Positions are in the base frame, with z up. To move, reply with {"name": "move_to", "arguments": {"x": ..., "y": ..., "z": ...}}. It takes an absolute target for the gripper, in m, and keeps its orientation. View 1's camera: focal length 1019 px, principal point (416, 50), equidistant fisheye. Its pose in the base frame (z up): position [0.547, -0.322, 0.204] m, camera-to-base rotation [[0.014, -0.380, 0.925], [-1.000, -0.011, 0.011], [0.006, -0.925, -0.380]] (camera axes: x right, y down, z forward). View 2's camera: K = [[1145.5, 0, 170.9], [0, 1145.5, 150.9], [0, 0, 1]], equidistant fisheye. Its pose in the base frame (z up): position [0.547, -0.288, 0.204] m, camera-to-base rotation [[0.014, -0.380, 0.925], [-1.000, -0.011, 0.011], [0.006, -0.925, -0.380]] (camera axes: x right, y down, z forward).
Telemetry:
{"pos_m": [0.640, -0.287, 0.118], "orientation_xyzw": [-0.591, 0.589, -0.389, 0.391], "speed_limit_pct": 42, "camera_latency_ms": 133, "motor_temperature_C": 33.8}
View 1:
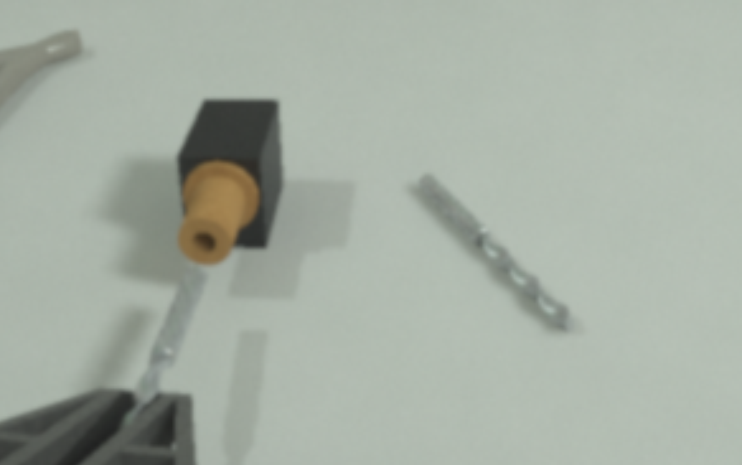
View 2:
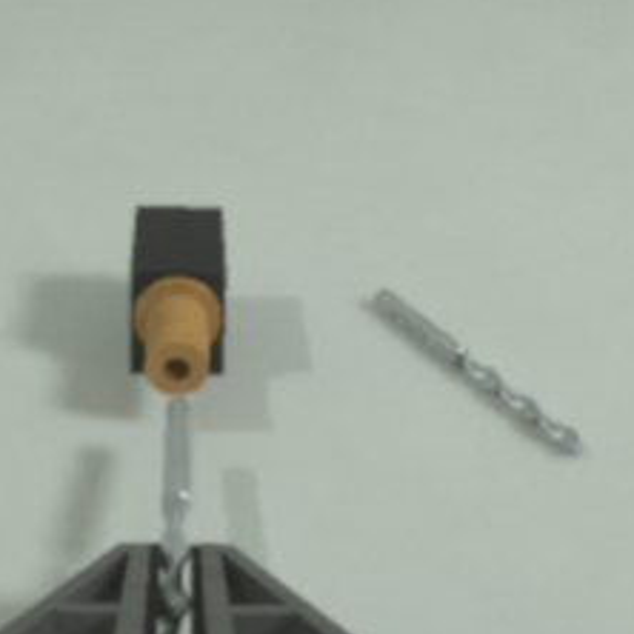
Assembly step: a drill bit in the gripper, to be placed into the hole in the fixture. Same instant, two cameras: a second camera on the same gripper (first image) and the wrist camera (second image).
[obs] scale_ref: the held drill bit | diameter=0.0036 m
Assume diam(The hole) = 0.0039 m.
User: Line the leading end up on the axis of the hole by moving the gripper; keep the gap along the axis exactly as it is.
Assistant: {"name": "move_to", "arguments": {"x": 0.640, "y": -0.287, "z": 0.118}}
